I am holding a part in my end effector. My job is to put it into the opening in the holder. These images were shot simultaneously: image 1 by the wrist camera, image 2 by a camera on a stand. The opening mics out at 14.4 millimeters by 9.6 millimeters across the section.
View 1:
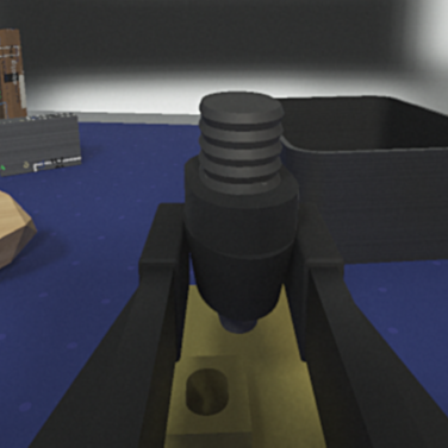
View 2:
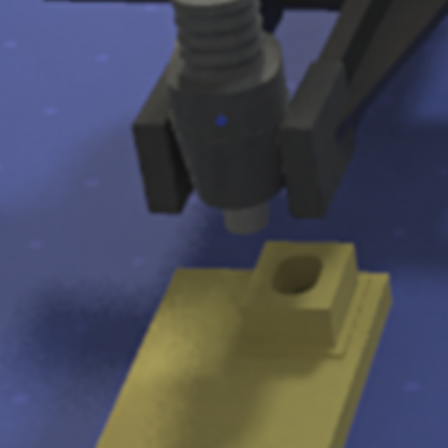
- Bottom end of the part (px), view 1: [236, 314]
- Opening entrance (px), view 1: [206, 390]
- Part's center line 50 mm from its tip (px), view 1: [240, 101]
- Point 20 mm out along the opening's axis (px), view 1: [205, 311]
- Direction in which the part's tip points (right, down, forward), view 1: [-0.01, 0.95, 0.31]
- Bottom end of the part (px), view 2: [247, 219]
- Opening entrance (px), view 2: [297, 274]
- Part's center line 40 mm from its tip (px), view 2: [220, 35]
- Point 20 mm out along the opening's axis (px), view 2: [284, 192]
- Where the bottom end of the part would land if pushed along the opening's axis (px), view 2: [259, 285]
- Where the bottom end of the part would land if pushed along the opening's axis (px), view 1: [236, 376]

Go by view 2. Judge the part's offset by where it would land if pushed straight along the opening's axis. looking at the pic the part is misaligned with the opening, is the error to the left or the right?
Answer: to the left

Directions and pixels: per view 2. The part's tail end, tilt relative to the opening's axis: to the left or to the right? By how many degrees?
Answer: Right, 1°

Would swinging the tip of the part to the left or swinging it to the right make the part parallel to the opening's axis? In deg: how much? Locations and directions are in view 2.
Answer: Right, 1°

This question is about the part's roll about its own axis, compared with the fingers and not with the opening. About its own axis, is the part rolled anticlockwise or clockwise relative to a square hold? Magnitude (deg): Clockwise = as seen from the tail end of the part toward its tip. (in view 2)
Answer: Anticlockwise, 12°

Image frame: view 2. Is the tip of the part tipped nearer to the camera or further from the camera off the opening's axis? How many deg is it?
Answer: Nearer, 6°

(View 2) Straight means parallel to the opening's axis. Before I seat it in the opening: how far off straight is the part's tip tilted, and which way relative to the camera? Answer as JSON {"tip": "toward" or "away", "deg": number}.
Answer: {"tip": "toward", "deg": 6}

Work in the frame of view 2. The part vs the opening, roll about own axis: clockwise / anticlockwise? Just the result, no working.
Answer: Anticlockwise

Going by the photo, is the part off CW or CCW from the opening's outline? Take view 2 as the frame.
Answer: It's off 10° CCW.

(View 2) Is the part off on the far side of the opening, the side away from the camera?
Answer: No

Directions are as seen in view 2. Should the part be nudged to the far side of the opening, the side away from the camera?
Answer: Yes
